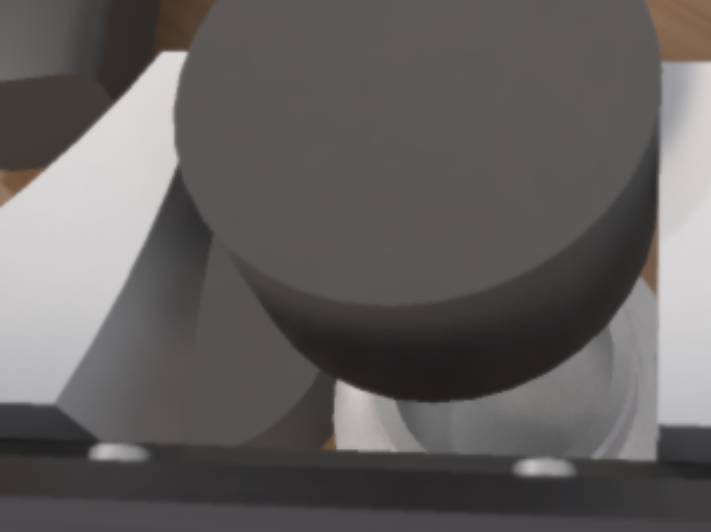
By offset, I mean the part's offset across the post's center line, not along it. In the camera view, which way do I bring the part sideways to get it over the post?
To the right
